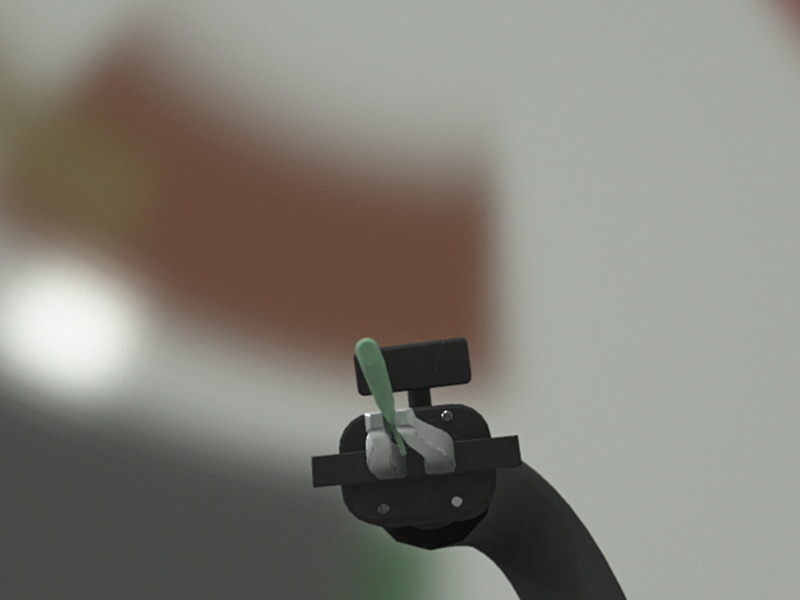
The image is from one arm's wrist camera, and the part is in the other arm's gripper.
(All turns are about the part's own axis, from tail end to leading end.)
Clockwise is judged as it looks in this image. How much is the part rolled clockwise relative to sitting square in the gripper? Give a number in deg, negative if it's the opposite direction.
-17
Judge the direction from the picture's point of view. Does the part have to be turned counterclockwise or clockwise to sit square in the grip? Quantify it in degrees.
17° clockwise
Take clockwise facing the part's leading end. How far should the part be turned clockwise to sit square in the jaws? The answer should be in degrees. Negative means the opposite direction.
+17
